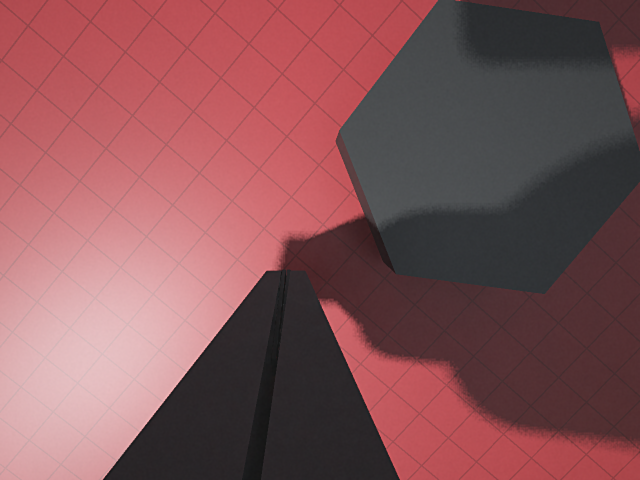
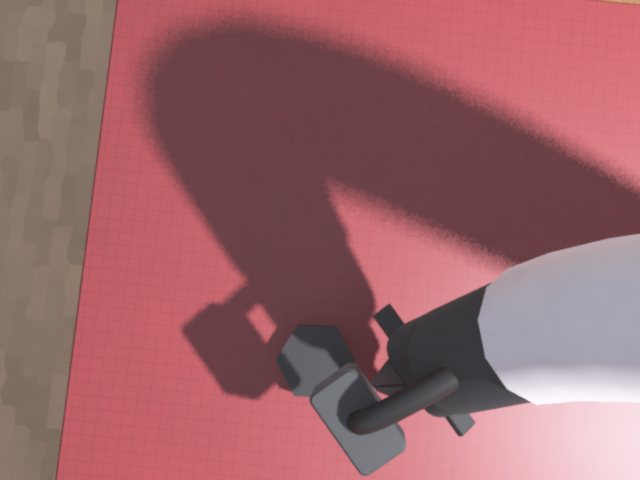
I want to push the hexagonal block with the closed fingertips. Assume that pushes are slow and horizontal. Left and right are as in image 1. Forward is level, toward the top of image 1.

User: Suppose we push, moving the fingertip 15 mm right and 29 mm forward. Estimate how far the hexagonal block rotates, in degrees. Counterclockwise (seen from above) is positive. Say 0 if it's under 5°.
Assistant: -17

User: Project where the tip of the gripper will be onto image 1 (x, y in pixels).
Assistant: [363, 131]
